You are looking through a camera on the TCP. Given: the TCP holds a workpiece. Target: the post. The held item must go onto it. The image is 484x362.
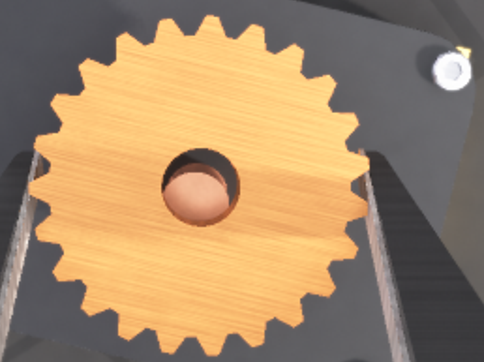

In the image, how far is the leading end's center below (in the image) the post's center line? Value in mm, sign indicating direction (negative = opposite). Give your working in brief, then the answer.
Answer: Leading end at (199, 183), post at (195, 206)
Gap along the axis ≈ 1.1 mm
Pushed straight on, it lands at (199, 182)
Its miss has a component of 23.6 px toward the top of the picture
Scale that way ≈ 6.63 px/mm
Offset = 23.6 / 6.63 = 3.6 mm
Answer: -3.6

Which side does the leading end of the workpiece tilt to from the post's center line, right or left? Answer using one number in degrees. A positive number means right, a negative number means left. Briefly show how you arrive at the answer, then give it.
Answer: Leading end at (199, 183)
10 mm back along its center line: (201, 188)
If it were straight, that would be at (198, 190)
The difference has a component of 2.8 px right
At about 7.24 px/mm, that's 2.8 / 7.24 = 0.4 mm
Its back end leans asin(0.4 / 10) = 2° that way, so its leading end points left
Answer: -2

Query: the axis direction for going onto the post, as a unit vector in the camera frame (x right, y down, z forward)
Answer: [0.00, -0.07, 1.00]

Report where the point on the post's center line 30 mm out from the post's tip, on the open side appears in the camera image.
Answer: (191, 235)
